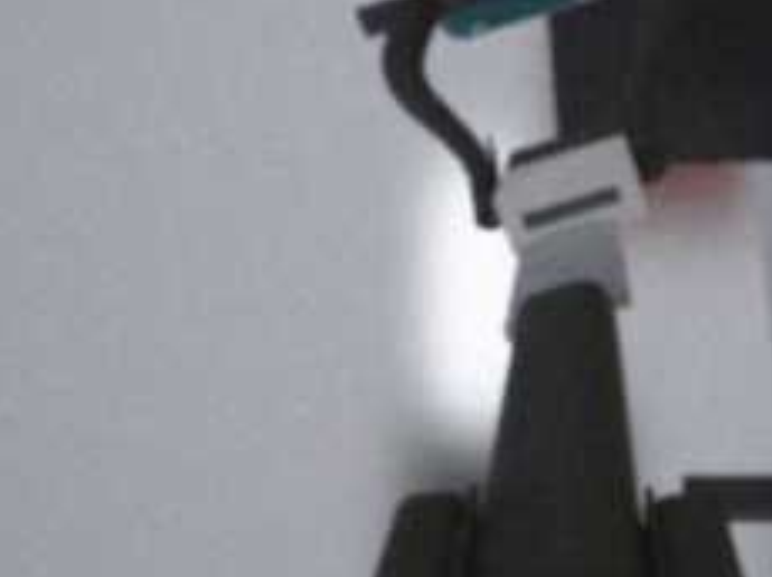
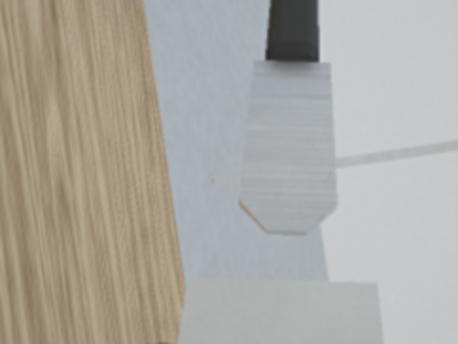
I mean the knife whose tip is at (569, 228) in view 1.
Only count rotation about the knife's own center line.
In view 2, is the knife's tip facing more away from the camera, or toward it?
toward
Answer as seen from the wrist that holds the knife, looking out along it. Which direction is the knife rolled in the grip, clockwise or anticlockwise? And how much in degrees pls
anticlockwise, 18.2°
